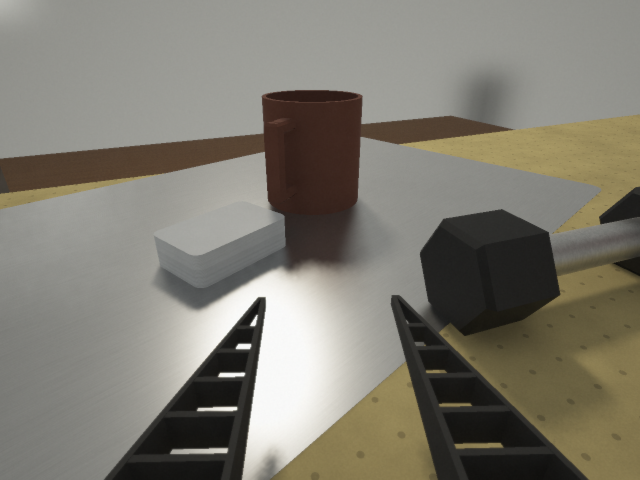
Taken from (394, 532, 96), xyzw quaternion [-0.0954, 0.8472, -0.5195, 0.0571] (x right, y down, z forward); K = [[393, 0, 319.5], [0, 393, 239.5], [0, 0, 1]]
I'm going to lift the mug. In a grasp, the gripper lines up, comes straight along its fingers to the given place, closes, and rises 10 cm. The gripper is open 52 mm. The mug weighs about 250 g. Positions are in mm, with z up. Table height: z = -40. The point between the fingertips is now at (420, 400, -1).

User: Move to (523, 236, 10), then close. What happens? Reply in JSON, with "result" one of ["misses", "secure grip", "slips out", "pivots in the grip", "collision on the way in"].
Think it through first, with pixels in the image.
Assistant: Open fingertips: (213, 157) and (277, 157)
Their height above the table: 50 mm
Way in: a finger hits the mug at (279, 168).
Answer: {"result": "collision on the way in"}
